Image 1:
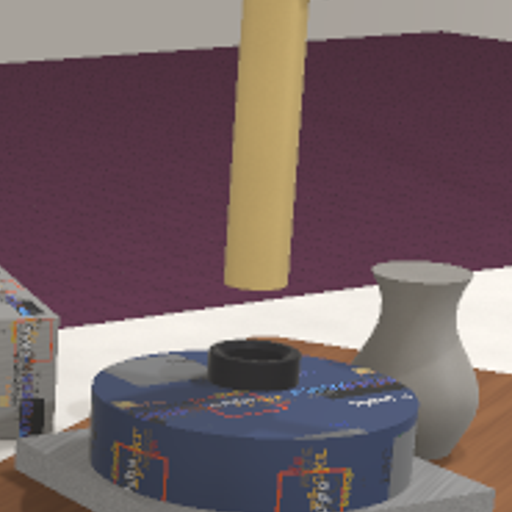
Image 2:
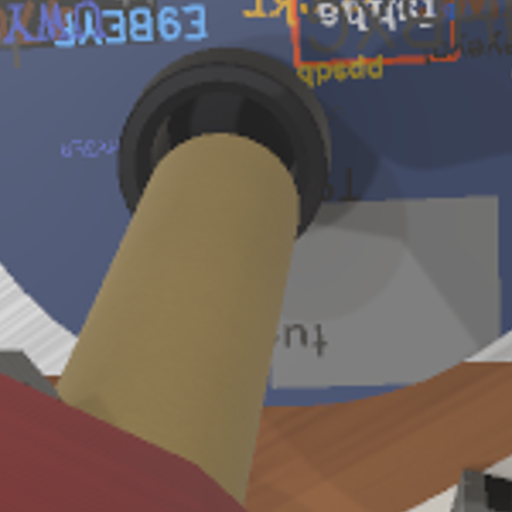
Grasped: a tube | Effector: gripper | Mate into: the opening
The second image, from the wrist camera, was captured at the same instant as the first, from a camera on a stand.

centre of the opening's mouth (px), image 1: [254, 350]
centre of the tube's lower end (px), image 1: [255, 283]
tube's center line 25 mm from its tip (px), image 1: [262, 194]
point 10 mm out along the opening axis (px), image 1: [257, 316]
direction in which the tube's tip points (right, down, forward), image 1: [0.00, 0.95, 0.32]
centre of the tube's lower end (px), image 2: [221, 209]
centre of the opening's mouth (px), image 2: [221, 168]
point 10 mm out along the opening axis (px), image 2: [213, 191]
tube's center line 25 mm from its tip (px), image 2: [198, 282]
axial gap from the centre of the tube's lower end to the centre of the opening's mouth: 20 mm
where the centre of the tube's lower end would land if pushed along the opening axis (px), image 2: [237, 162]
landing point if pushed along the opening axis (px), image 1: [250, 351]
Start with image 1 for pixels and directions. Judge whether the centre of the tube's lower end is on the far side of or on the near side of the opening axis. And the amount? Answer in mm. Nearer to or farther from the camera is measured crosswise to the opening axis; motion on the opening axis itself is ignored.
2 mm to the near side
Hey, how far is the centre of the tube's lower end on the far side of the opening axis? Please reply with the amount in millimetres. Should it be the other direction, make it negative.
-2
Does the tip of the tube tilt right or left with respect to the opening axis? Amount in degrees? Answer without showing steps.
0 degrees
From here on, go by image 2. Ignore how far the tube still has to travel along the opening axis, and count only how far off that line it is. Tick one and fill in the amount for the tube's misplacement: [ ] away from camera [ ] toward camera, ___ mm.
Toward camera, 1 mm
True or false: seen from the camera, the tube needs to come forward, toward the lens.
False
